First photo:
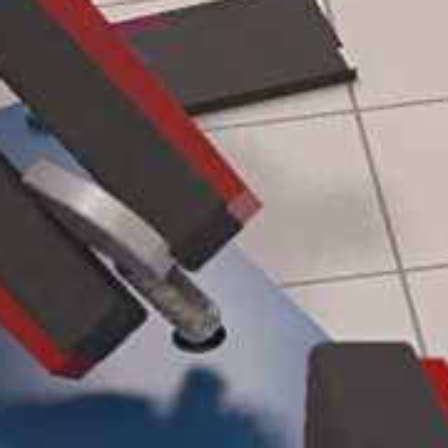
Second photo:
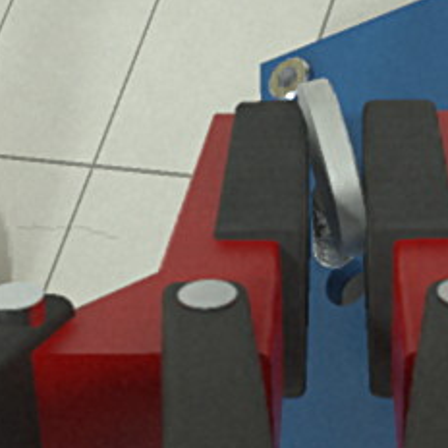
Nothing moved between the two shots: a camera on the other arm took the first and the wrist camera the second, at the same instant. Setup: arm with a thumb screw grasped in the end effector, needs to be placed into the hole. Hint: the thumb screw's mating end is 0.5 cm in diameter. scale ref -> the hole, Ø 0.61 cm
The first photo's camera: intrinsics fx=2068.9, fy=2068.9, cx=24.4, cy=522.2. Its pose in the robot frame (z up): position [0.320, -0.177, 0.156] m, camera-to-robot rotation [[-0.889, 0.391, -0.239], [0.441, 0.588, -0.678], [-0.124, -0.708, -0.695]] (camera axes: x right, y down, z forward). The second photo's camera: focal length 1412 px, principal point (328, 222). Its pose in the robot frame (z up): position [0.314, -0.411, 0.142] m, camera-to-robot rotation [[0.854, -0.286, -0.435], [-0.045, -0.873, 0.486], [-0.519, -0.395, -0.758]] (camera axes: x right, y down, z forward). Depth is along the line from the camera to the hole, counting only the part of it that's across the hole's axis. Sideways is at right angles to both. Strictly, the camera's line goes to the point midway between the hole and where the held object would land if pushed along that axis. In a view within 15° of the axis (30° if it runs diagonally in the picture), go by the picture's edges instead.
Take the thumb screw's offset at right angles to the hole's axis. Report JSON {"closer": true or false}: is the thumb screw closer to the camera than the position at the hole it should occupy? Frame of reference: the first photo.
{"closer": true}
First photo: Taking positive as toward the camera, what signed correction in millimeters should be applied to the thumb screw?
-2.6 mm
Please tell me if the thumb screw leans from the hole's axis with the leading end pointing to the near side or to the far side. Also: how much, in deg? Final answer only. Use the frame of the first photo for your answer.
far side, 12 deg
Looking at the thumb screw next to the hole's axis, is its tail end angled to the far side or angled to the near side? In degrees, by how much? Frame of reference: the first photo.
near side, 12 deg
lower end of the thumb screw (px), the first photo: (203, 323)
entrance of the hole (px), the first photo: (198, 335)
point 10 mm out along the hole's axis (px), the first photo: (192, 263)
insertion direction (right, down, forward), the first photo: [0.12, 0.71, 0.69]
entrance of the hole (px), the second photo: (347, 282)
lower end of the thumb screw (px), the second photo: (334, 249)
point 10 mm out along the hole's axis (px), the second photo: (302, 250)
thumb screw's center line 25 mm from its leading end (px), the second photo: (333, 146)
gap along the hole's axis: 3.8 mm
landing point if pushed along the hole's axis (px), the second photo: (350, 261)
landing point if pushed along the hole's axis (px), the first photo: (205, 350)
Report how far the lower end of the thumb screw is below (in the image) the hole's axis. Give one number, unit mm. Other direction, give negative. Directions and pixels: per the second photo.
-2.3
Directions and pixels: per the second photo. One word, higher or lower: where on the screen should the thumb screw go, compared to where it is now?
lower
